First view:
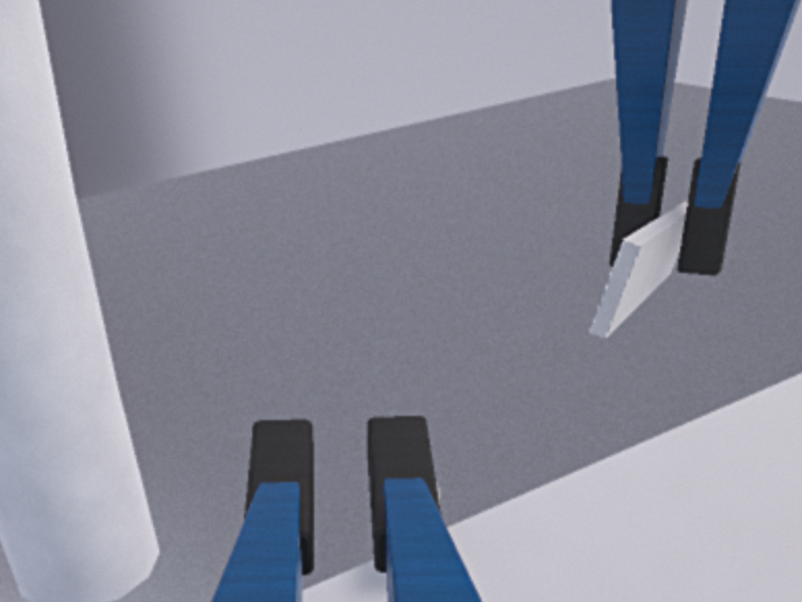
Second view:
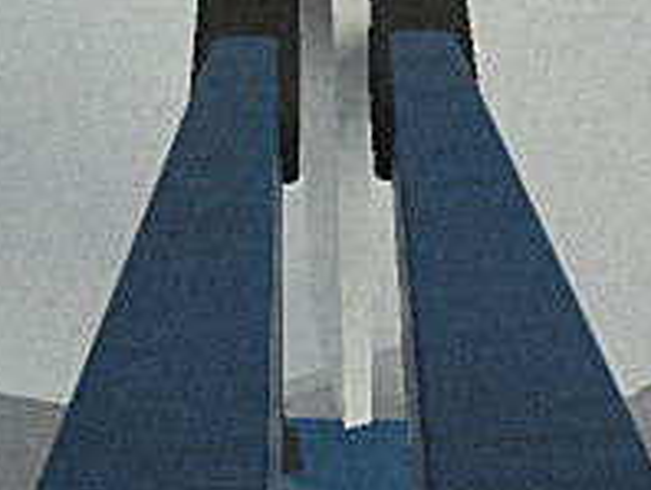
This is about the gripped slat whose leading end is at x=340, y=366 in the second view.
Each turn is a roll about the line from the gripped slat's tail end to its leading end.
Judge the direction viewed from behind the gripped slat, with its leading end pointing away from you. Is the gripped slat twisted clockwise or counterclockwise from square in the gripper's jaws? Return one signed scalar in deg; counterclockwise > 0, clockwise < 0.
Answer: +13
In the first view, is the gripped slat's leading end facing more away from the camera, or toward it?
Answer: toward
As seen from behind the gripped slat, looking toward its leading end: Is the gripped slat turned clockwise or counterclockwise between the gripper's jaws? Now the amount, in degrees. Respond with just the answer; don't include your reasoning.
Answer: 13° counterclockwise
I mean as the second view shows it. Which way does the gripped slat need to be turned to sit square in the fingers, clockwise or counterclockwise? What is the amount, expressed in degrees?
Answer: 13° clockwise
